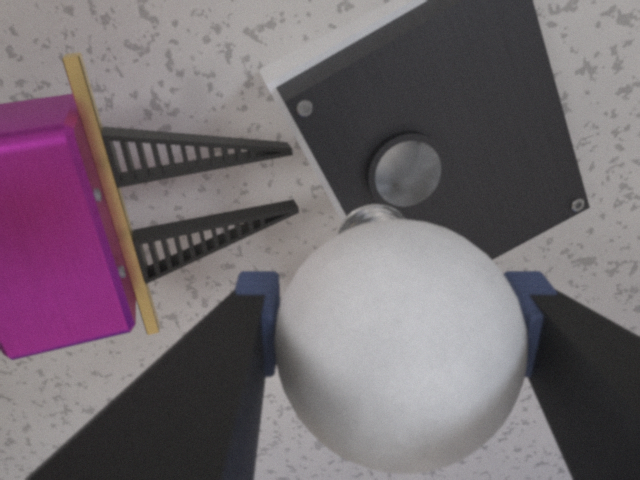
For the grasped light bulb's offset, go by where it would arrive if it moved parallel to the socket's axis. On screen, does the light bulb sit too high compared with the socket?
No

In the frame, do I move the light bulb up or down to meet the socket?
up

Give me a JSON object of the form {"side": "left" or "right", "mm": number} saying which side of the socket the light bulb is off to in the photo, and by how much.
{"side": "left", "mm": 22.4}

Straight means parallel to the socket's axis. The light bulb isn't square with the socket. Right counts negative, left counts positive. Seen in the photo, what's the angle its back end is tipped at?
10.2°
